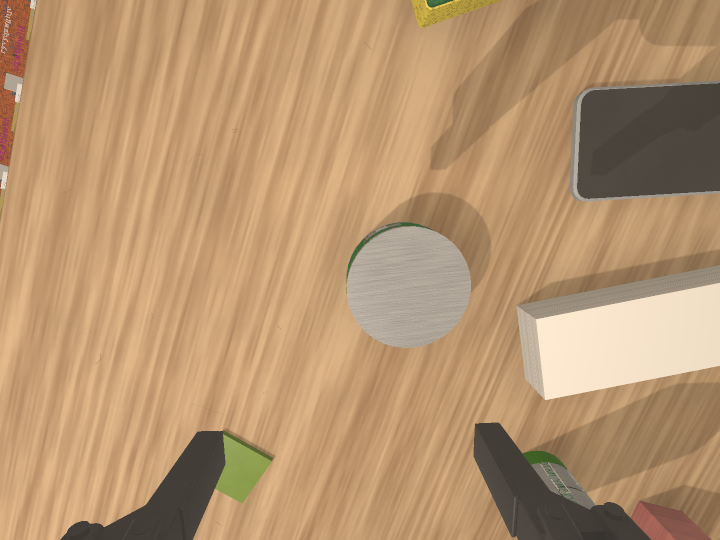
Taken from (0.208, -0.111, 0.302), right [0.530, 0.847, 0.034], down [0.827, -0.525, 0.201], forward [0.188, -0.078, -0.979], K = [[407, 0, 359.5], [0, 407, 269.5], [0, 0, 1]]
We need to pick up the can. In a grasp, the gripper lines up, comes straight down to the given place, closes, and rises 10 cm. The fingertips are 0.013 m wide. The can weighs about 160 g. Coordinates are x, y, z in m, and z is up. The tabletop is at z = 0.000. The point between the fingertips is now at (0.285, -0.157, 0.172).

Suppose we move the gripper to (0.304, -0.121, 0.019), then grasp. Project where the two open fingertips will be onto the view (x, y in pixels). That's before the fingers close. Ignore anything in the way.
(343, 309) and (465, 307)

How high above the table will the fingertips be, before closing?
0.019 m

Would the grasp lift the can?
Yes.
